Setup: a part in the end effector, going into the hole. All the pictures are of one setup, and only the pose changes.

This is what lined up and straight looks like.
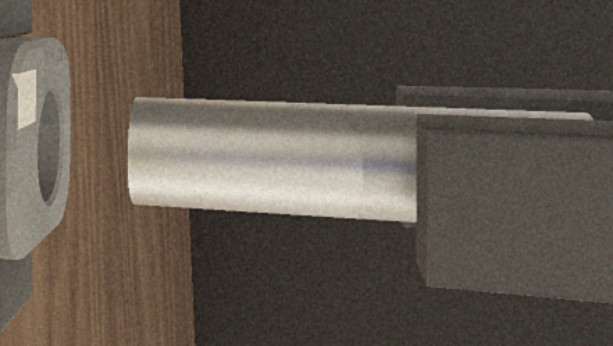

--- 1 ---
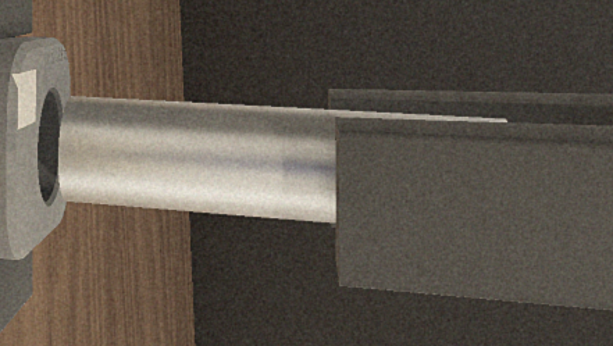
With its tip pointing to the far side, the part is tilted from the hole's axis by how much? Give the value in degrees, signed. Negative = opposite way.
0
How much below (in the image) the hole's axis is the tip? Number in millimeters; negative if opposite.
0
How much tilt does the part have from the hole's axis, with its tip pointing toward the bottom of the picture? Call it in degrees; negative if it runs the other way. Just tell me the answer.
-1
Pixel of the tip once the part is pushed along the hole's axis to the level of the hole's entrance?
[51, 147]
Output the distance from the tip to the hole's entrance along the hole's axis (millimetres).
2 mm

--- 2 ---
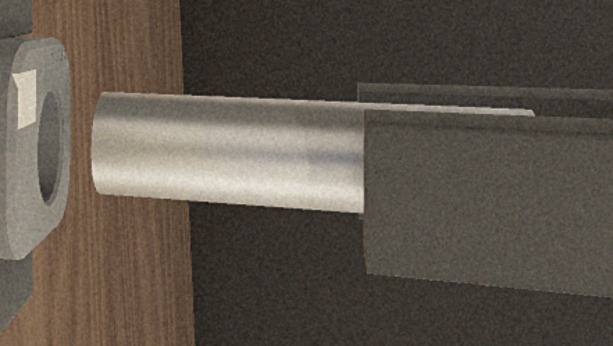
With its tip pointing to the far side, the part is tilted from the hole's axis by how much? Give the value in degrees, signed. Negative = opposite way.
+2
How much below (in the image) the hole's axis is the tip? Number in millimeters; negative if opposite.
-1
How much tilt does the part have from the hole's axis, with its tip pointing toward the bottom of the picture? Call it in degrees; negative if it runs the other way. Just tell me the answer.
-1
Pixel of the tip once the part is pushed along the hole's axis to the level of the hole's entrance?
[60, 140]
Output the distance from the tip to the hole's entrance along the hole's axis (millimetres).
6 mm

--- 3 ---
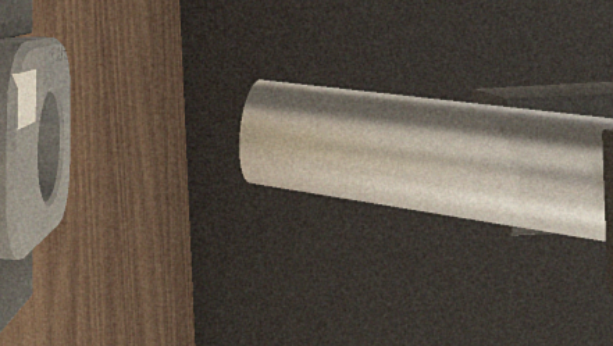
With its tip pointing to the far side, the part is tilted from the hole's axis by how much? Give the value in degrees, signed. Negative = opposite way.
+15
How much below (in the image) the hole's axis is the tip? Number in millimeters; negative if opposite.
-3
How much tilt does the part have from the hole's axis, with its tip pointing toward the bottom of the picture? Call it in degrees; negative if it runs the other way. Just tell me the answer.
-5
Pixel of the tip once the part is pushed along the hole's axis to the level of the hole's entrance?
[64, 122]
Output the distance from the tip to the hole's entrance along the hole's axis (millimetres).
26 mm

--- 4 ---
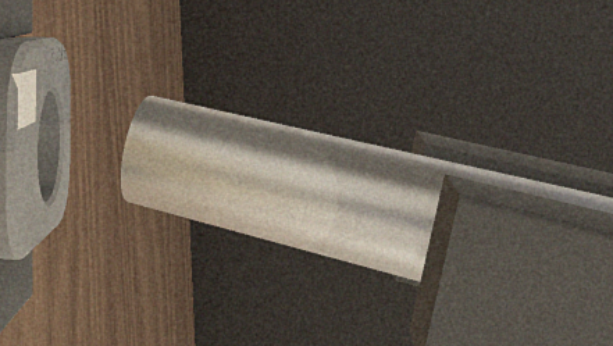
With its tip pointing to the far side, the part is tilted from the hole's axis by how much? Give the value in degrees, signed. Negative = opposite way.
+9
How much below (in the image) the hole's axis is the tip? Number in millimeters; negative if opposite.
0
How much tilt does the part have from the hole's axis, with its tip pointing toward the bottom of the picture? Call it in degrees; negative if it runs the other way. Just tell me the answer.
-11
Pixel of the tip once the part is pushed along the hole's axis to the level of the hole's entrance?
[47, 144]
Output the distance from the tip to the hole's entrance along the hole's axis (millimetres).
12 mm

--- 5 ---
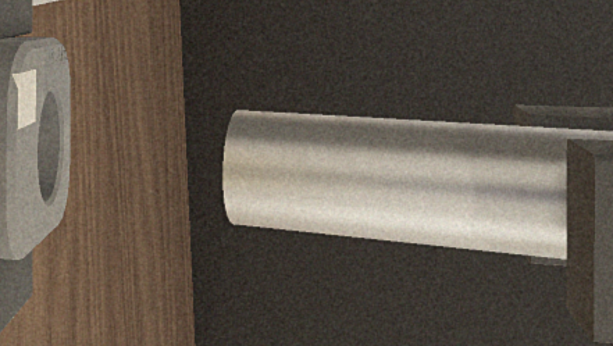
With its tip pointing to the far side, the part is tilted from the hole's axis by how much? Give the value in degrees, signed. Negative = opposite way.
+10
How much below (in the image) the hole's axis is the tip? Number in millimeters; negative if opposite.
+1
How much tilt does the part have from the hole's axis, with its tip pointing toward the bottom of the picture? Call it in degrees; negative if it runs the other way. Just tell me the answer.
-2
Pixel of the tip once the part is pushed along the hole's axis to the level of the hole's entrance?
[43, 156]
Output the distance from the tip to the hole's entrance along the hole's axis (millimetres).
24 mm

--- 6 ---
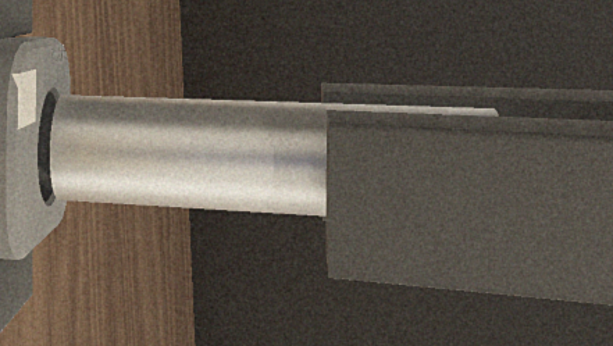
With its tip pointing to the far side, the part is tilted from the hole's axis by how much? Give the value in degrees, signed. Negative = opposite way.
0
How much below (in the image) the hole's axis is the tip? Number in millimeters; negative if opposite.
0
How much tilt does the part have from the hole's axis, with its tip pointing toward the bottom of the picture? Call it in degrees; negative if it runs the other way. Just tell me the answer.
0
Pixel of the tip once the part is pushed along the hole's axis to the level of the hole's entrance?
[51, 146]
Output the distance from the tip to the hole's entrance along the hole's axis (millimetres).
1 mm

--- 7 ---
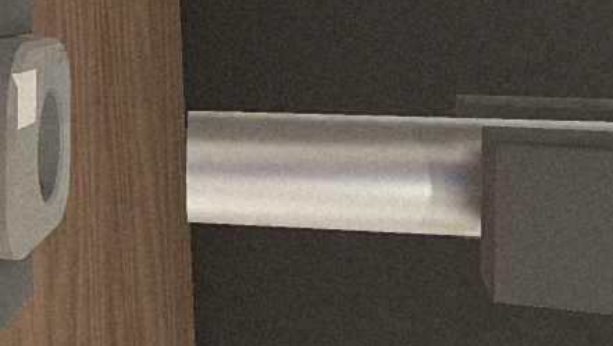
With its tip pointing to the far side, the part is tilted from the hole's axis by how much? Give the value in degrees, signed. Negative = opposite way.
-3
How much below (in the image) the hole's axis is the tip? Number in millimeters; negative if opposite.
+2
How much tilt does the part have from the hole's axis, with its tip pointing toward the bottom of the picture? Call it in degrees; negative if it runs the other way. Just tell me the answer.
+1
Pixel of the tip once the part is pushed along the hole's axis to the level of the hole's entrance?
[47, 158]
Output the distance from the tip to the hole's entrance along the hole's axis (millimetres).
18 mm
